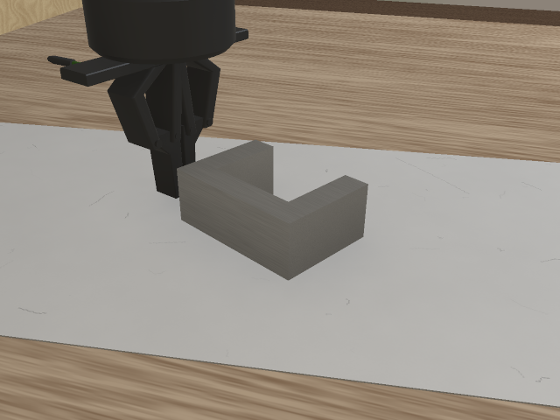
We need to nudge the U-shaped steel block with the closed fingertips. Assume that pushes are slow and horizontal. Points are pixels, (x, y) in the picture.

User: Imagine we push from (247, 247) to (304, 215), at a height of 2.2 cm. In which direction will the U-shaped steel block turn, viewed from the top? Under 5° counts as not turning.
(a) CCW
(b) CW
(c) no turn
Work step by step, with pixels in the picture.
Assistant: In the picture, it goes mostly right.
The center of mass is at (261, 206). Projected to the push's height, it's at (261, 198).
The push's line passes below the center of mass.
Pushing right, below the center of mass, turns it counterclockwise.
Answer: a
